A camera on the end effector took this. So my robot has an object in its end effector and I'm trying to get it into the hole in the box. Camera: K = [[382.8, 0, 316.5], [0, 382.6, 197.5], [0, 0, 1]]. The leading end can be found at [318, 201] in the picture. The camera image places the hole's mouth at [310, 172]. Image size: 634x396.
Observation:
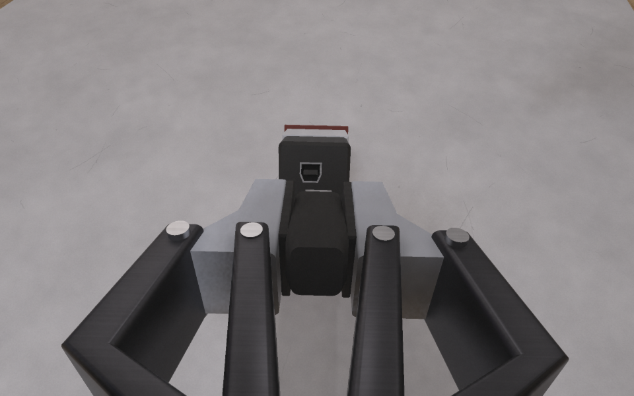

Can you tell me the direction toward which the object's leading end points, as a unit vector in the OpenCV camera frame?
[0.01, -0.27, 0.96]
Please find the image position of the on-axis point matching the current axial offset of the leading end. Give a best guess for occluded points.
[305, 208]
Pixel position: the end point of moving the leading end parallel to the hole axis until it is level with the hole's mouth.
[319, 167]
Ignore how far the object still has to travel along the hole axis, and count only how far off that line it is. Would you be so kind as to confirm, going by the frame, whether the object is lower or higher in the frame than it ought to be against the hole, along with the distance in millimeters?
Higher, 2.4 mm
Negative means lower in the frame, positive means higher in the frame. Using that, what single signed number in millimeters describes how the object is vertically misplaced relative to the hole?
+2.4 mm
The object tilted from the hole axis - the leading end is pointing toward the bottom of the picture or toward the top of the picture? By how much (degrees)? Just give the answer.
0 degrees
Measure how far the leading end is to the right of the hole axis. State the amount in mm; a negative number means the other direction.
3.8
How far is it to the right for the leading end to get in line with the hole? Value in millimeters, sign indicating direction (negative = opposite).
-3.8
